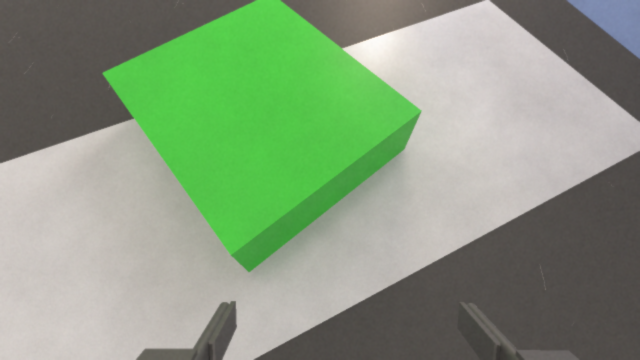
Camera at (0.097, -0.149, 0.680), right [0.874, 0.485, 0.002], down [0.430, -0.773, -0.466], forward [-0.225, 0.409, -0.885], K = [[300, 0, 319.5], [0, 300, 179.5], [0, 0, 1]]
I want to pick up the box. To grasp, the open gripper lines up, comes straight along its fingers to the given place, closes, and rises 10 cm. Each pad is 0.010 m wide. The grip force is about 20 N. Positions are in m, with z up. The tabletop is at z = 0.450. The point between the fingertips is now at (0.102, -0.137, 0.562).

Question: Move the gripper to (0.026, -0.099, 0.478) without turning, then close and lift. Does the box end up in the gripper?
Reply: No.

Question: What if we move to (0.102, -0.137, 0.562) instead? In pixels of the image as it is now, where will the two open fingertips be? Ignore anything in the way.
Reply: (237, 313) and (457, 314)

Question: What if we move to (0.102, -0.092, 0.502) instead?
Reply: (306, 248) and (439, 248)
